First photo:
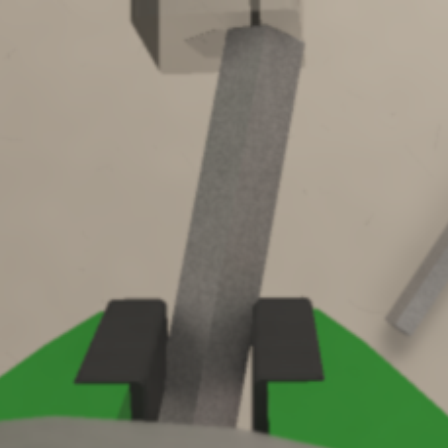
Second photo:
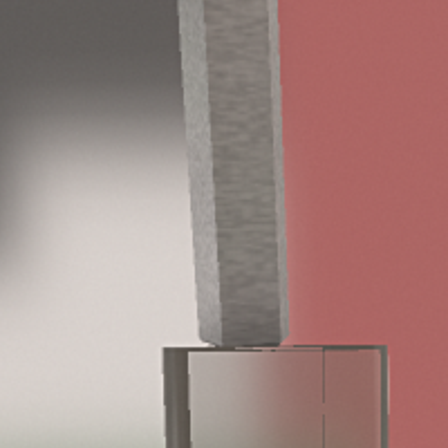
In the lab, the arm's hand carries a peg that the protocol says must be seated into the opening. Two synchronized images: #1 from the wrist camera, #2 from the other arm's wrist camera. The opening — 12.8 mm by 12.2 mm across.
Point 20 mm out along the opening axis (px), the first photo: (225, 162)
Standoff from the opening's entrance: 1 mm
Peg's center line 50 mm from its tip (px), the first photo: (208, 349)
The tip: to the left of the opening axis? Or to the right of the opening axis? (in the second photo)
Left
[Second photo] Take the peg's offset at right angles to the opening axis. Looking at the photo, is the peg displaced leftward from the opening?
Yes
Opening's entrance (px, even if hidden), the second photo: (280, 348)
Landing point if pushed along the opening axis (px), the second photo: (247, 350)
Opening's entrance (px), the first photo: (223, 44)
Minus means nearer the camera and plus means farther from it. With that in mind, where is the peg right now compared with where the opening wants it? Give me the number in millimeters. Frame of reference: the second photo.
+8 mm
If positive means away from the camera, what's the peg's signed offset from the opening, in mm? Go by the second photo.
+8 mm
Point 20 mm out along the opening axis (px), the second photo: (276, 188)
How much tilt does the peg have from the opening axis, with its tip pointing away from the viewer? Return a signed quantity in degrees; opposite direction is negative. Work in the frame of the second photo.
11.1
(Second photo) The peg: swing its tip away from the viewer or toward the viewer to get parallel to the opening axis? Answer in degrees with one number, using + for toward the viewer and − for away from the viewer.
11.1
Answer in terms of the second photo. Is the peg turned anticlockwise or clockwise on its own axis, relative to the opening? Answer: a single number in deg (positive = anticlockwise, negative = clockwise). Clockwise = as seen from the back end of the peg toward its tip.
-6.0
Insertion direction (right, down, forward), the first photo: [-0.02, -0.99, 0.15]
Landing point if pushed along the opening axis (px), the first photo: (266, 31)
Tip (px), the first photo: (266, 38)
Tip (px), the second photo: (246, 341)
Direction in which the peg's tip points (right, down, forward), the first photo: [0.17, -0.98, 0.13]
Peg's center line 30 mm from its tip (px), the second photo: (235, 103)
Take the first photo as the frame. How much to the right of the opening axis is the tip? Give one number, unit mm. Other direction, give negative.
7
